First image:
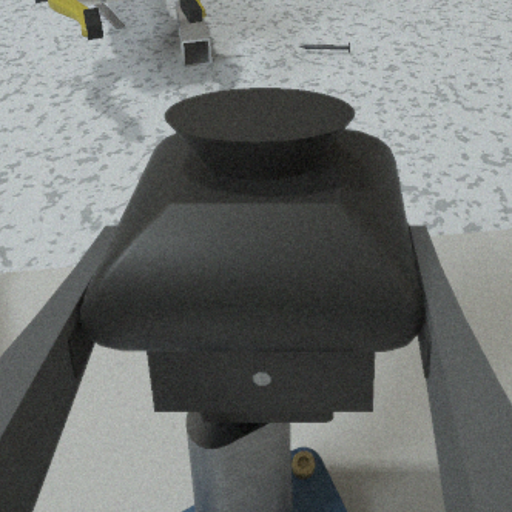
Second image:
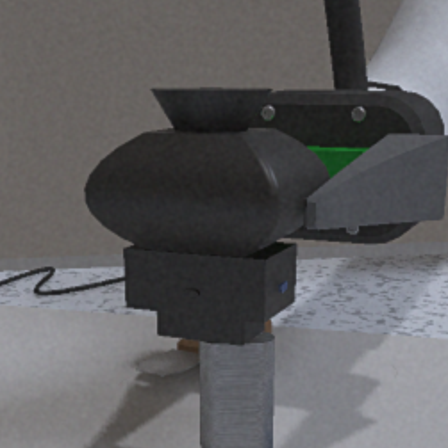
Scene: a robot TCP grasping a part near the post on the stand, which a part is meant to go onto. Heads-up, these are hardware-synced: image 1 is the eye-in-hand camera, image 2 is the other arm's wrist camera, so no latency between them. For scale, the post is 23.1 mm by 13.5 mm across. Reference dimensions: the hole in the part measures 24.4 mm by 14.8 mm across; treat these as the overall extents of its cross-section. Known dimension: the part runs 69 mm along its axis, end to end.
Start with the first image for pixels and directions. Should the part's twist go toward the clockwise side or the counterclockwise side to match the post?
counterclockwise
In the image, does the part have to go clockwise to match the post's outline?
No.
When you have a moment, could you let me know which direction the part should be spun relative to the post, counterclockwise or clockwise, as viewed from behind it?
Counterclockwise
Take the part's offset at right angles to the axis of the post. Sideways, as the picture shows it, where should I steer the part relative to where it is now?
Further left
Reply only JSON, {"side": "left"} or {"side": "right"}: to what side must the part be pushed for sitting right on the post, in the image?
{"side": "left"}
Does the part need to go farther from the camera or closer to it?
Closer to the camera, by 3 mm.
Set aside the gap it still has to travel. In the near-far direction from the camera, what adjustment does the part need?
Move it nearer the camera.
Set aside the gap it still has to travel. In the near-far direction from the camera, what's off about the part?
It's too far from the camera.
